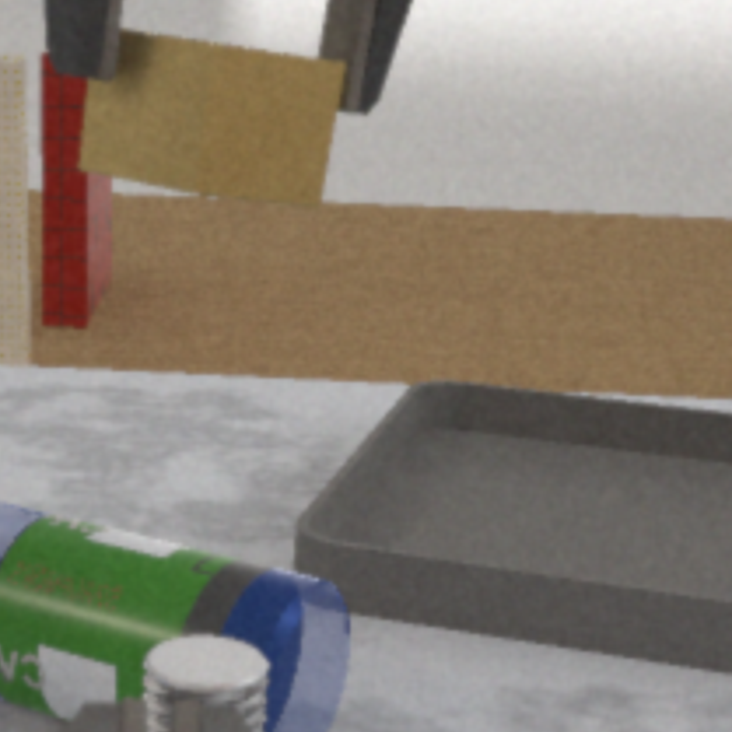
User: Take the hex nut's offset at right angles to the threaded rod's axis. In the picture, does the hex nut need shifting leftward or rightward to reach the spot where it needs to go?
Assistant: It needs shifting rightward.

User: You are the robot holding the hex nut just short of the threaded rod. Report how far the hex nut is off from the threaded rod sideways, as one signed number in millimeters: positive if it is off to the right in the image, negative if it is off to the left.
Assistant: -2.6 mm

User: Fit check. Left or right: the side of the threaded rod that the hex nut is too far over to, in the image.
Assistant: Left

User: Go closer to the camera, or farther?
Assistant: Closer.

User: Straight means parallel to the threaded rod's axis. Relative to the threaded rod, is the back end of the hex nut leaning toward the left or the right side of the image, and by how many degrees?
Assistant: Toward the right side, 6 degrees

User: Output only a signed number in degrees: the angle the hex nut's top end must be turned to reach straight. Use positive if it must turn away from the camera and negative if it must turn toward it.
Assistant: -4

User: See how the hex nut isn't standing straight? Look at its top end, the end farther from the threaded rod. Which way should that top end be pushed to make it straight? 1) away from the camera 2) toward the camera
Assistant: 2

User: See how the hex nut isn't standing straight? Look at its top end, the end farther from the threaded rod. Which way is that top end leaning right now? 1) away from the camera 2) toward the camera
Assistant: 1
